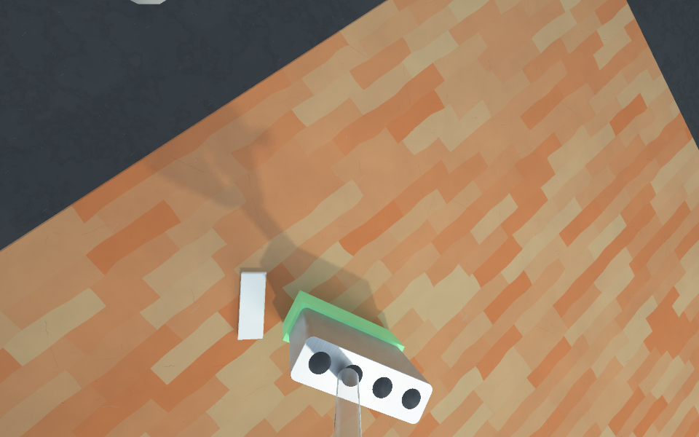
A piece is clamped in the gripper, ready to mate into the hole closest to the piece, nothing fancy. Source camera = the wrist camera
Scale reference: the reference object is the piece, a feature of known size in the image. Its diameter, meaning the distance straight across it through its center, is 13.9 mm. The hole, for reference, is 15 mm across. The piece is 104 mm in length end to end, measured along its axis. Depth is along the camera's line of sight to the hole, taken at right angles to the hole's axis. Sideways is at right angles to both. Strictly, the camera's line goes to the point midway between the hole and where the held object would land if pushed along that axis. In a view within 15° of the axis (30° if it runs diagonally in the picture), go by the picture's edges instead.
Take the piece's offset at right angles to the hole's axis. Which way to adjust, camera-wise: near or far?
Far.
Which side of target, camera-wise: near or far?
Near.
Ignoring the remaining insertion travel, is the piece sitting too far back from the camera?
No.
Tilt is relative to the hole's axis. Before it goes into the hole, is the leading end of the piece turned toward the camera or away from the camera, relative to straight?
away
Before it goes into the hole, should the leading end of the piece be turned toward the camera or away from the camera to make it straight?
toward
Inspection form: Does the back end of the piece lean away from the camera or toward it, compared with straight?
The back end leans 6° toward the camera.
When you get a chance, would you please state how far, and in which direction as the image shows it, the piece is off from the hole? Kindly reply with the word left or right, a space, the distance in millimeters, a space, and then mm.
left 3 mm
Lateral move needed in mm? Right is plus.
3 mm
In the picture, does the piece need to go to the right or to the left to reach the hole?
It needs to go to the right.
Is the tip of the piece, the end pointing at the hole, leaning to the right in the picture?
Yes
